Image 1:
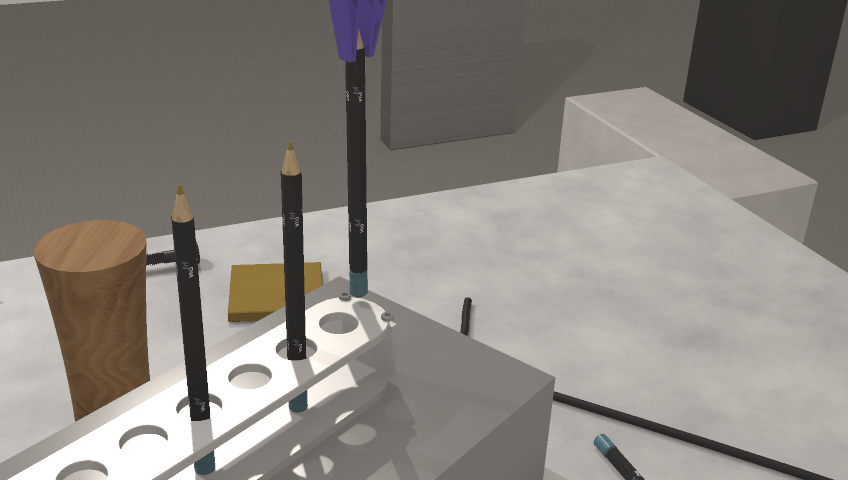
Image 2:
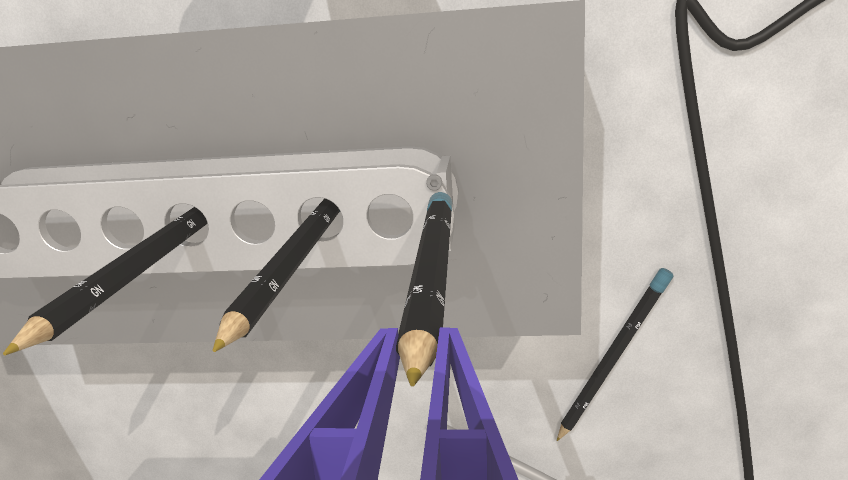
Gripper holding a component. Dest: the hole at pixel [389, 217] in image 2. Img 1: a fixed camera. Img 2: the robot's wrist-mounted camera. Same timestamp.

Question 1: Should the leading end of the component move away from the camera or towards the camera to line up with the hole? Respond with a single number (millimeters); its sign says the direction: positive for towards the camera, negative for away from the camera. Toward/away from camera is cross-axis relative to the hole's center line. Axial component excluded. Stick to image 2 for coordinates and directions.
-11.7
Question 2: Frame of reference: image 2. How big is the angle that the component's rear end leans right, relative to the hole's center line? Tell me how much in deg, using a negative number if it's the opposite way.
0.7
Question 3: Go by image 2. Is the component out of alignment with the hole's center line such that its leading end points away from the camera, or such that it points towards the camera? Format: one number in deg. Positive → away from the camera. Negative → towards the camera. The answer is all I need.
4.3
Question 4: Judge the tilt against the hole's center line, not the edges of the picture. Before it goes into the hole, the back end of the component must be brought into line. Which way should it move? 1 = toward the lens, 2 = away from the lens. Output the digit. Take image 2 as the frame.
2
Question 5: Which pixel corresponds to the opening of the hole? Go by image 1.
(338, 322)
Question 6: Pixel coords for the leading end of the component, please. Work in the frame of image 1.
(358, 294)
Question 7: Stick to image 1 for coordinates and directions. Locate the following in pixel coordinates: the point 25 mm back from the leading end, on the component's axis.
(357, 238)
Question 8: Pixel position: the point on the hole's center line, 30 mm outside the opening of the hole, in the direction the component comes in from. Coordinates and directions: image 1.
(338, 257)
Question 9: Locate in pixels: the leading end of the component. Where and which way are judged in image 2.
(440, 202)
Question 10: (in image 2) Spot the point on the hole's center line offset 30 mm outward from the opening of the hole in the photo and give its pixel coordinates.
(373, 249)
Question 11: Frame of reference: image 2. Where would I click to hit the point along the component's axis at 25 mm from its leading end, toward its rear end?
(437, 223)
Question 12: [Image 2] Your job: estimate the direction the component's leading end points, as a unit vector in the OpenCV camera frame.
[0.06, -0.28, 0.96]
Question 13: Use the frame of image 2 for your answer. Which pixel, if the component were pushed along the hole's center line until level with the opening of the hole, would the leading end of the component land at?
(441, 200)
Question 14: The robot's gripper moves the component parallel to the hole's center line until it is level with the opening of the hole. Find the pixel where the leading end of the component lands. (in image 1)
(358, 301)
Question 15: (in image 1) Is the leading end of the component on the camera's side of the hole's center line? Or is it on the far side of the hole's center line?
far side
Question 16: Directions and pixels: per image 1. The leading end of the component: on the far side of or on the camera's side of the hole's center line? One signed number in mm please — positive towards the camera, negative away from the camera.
-16.2
